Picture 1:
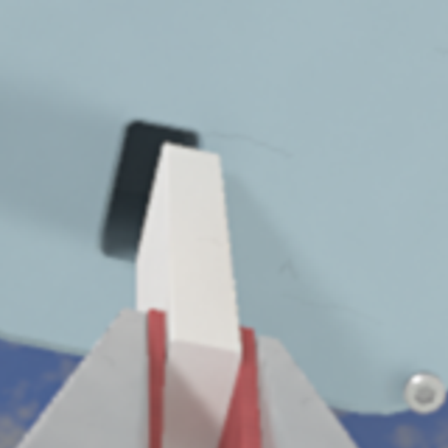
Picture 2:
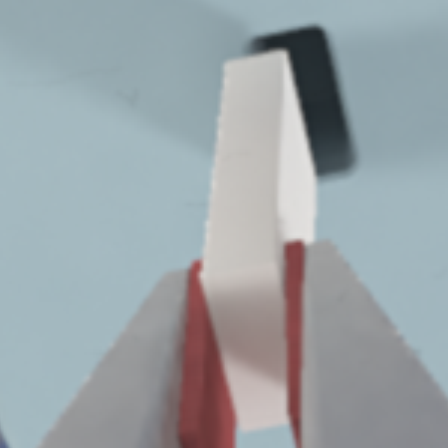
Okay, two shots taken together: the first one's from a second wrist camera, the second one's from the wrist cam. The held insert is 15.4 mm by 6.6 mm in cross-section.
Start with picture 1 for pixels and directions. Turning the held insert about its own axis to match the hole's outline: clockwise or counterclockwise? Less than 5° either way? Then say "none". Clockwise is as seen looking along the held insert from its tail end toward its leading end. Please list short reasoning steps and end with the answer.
Across its leading end, its midline runs from (150, 205) to (205, 216)
Matched to the hole, that would run from (150, 205) to (205, 216)
So it's rolled about 0°
Answer: none
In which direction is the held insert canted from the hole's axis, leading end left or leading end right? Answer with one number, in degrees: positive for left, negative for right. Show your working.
Leading end at (177, 211)
50 mm back along its center line: (187, 396)
If it were straight, that would be at (174, 394)
The difference has a component of 12.6 px right
At about 10.57 px/mm, that's 12.6 / 10.57 = 1.2 mm
Its tail end leans asin(1.2 / 50) = 1° that way, so its leading end points left
Answer: 1
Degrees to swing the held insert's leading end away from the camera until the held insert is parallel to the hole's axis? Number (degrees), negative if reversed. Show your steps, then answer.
If it were straight, the held insert would be seen about 20° from end-on
It's seen about 21° from end-on
Its tail end leans 21 - 20 = 1° farther from the camera, so its leading end points closer to the camera
Answer: 1
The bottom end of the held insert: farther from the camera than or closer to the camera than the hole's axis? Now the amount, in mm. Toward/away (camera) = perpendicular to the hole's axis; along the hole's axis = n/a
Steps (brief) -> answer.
Picture 1: leading end at (177, 211), hole at (148, 197)
Picture 2: leading end at (270, 121), hole at (302, 106)
Let g be the gap along the axis, d the offset away from picture 1's camera, and s the offset to the right in picture 1
s ≈ 3.5 mm
In picture 1 it looks 1.4 mm out along the axis: 0.34 g + 0.94 d - 0.02 s = 1.4
In picture 2 it looks 1.4 mm out along the axis: 0.35 g - 0.88 d + 0.33 s = 1.4
Solving: g = 2.4 mm, d = 0.7 mm
Answer: 0.7 mm farther
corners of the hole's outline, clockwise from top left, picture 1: (127, 119), (201, 135), (168, 272), (97, 257)
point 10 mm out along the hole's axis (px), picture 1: (147, 227)
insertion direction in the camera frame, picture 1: [0.01, -0.39, 0.92]
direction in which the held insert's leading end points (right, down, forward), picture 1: [-0.01, -0.39, 0.92]
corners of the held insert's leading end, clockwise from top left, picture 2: (225, 62), (284, 49), (315, 179), (257, 190)
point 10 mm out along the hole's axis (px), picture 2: (303, 139)
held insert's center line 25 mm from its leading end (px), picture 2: (265, 212)
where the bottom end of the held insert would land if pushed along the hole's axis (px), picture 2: (270, 113)
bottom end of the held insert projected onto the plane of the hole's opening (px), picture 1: (177, 203)
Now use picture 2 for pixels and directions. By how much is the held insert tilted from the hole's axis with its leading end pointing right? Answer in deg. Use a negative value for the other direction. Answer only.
1
